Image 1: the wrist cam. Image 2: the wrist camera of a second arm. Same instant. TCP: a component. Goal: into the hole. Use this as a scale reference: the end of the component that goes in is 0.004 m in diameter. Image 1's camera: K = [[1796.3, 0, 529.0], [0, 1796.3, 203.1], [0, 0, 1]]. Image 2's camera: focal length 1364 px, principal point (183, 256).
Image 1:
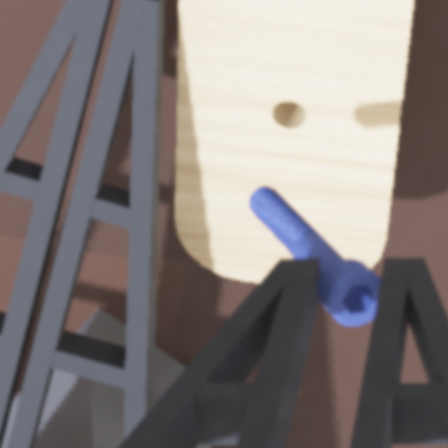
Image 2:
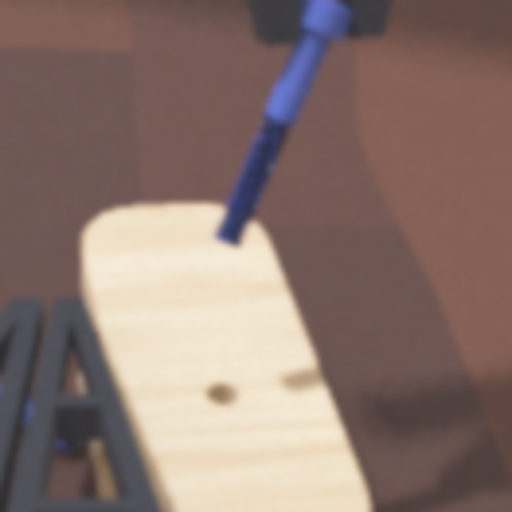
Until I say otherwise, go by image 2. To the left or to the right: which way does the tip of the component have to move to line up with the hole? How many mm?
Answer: right, 2 mm
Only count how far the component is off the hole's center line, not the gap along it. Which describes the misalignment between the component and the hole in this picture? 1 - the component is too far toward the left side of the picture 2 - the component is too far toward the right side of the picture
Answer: 1
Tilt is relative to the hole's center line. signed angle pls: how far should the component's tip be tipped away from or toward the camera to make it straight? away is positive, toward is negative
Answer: +25.9°
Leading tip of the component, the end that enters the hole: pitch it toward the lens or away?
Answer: Away
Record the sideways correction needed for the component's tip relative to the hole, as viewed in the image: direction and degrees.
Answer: Right, 16.9°
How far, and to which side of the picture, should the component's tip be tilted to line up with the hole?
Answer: 16.9° to the right
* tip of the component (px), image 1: (263, 200)
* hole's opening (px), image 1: (289, 114)
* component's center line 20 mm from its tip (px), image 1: (321, 260)
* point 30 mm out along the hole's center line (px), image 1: (261, 267)
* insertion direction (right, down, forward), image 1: [0.00, -0.62, 0.79]
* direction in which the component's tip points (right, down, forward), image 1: [-0.43, -0.32, 0.84]
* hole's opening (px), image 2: (222, 394)
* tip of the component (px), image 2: (226, 242)
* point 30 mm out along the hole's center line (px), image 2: (244, 200)
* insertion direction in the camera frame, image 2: [-0.07, 0.81, 0.59]
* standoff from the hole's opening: 22 mm
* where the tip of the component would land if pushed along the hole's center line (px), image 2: (211, 378)
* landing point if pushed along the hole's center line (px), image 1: (283, 93)
